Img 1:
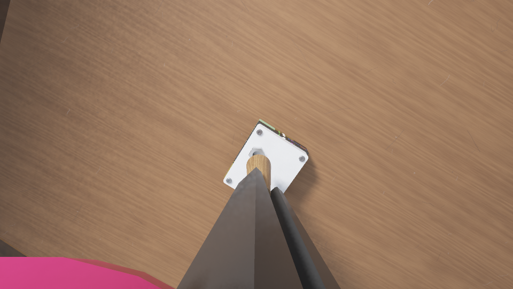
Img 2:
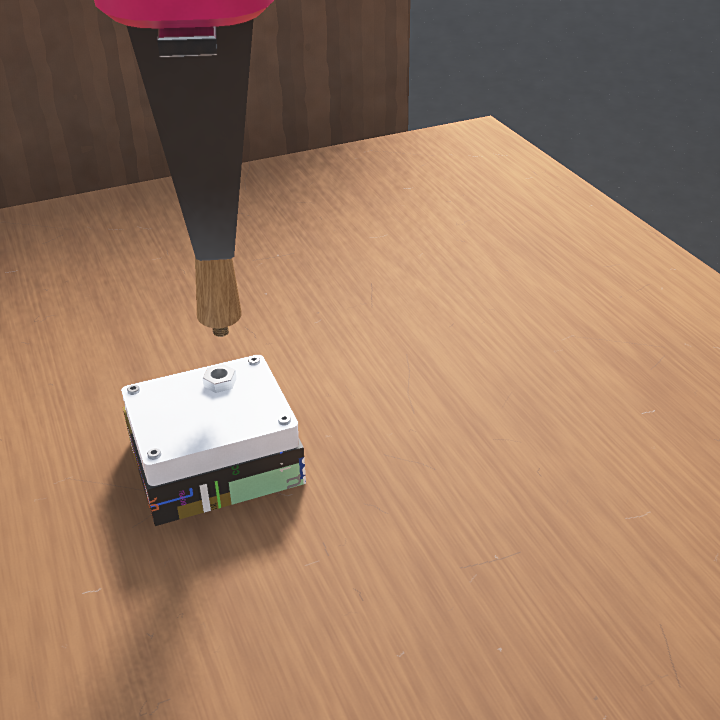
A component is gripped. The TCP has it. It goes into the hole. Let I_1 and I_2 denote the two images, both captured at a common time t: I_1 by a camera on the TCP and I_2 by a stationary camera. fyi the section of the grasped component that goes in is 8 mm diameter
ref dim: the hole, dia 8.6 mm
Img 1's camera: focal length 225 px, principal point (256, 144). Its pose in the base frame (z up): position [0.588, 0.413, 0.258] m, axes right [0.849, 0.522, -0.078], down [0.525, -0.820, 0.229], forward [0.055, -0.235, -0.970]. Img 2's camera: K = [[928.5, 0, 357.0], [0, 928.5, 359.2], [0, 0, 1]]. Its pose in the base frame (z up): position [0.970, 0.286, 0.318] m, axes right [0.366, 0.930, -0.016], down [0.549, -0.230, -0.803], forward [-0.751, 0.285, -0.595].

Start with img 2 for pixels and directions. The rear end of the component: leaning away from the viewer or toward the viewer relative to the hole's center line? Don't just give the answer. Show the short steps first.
Leading end at (221, 332)
30 mm back along its center line: (215, 281)
If it were straight, that would be at (214, 277)
The difference has a component of 3.0 px toward the viewer
At about 1.14 px/mm, that's 3.0 / 1.14 = 2.6 mm
Its rear end leans asin(2.6 / 30) = 5° that way, so its leading end points away from the viewer
Answer: toward

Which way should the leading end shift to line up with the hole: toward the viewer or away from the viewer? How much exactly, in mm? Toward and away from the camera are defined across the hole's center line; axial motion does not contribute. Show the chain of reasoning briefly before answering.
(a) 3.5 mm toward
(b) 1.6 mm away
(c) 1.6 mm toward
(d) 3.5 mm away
Img 2: leading end at (221, 332), hole at (219, 373)
Img 1: leading end at (258, 161), hole at (256, 155)
Let g be the gap along the axis, d the offset away from img 2's camera, and s the offset to the right in img 2
s ≈ 3.5 mm
In img 2 it looks 19.4 mm out along the axis: 0.8 g + 0.6 d = 19.4
In img 1 it looks 3.0 mm across the axis (right is positive): -0.89 d + 0.45 s = 3.0
Solving: g = 25.5 mm, d = -1.6 mm
Answer: b
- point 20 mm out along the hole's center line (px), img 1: (255, 161)
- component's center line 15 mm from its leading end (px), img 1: (258, 168)
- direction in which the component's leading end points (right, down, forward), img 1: [0.00, -0.27, 0.96]
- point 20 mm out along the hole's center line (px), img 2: (214, 340)
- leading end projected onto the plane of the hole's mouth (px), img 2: (226, 374)
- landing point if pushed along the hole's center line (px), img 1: (260, 153)

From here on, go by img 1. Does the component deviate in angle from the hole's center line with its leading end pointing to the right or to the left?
left

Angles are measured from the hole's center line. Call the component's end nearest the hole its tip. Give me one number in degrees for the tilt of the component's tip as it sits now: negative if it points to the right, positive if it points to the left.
+5°
